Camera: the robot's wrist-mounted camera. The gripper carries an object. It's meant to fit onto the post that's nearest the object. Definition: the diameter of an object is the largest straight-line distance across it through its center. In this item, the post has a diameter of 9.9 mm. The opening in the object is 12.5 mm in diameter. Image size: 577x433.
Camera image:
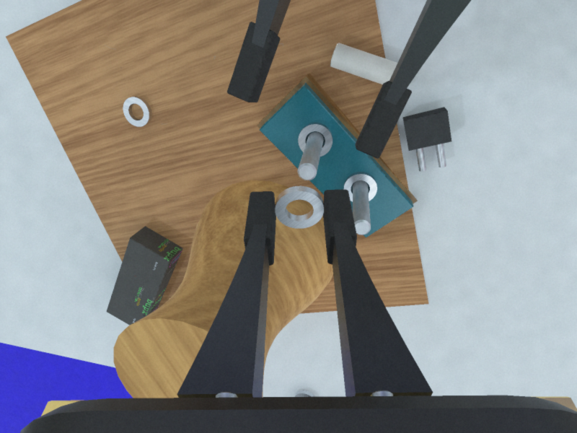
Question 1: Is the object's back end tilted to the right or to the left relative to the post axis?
Right
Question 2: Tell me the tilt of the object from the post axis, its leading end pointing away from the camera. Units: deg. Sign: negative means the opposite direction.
-8
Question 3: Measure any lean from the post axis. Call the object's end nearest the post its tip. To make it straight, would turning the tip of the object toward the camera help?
No
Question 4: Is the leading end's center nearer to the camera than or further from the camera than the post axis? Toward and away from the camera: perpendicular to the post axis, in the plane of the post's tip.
Further
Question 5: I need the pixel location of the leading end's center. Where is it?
(299, 204)
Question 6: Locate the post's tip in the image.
(306, 172)
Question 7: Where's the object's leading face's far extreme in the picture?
(294, 222)
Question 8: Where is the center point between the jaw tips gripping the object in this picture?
(299, 204)
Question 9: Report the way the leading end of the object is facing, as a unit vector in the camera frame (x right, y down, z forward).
[0.01, -0.66, 0.75]
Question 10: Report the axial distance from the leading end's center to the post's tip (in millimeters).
30.2 mm
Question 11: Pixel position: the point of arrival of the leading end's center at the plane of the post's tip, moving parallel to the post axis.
(306, 176)
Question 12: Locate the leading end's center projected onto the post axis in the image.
(299, 200)
